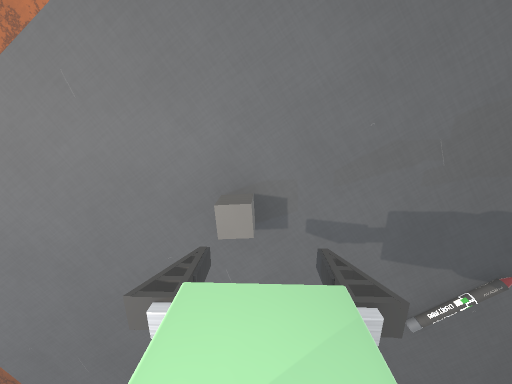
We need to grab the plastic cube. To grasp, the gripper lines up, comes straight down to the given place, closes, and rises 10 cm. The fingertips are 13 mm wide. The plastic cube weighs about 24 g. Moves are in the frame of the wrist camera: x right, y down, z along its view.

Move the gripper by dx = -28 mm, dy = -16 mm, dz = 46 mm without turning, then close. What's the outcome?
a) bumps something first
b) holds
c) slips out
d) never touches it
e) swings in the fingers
b

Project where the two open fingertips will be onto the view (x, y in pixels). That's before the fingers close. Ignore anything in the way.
[189, 219] and [266, 220]

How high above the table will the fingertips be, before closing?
26 mm

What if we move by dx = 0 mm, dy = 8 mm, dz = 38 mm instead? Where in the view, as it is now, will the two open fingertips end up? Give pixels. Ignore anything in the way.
[220, 251] and [302, 252]

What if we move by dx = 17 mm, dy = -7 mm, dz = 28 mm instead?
[240, 236] and [328, 237]

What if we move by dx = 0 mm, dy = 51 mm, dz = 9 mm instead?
[213, 329] and [312, 332]
